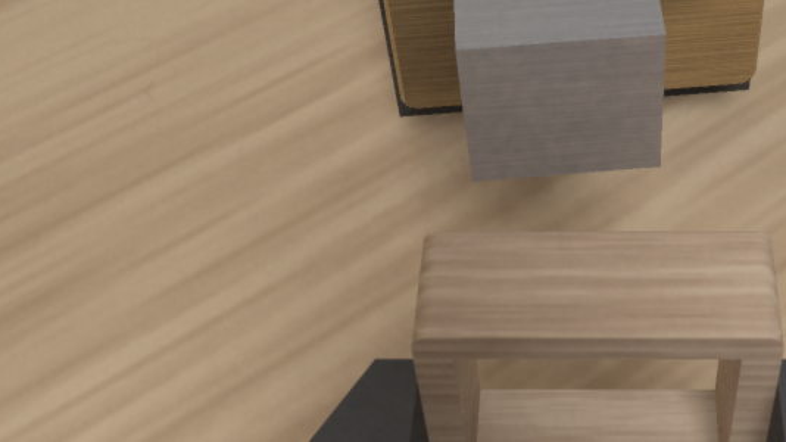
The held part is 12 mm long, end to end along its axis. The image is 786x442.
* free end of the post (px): (564, 111)
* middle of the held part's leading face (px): (597, 325)
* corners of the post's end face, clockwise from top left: (455, 50), (666, 34), (660, 166), (472, 182)
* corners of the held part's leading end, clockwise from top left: (421, 229), (773, 229), (744, 405), (450, 405)
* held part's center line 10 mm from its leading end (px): (597, 411)
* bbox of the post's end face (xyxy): [455, 34, 666, 182]
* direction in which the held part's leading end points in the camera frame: [0.00, -0.71, 0.70]
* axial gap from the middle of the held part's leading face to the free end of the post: 29.4 mm
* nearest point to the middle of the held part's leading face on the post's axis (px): (585, 321)
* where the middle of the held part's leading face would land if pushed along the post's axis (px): (574, 116)
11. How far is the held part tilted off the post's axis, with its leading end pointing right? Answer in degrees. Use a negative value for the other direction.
5
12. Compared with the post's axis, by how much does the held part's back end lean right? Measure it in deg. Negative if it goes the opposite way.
-5
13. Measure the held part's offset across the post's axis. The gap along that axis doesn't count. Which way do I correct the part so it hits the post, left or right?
left
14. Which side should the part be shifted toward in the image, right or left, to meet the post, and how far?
Left, 1.2 mm
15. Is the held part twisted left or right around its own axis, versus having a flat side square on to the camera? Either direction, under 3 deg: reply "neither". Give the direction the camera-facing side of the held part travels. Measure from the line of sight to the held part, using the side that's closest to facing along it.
neither
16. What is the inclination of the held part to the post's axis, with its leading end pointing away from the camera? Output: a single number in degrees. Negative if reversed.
1
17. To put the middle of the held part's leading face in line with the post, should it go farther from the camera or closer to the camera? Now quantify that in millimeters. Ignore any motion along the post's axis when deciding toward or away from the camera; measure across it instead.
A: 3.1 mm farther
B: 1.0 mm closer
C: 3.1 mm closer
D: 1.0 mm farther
B
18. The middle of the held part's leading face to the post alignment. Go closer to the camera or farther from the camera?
closer
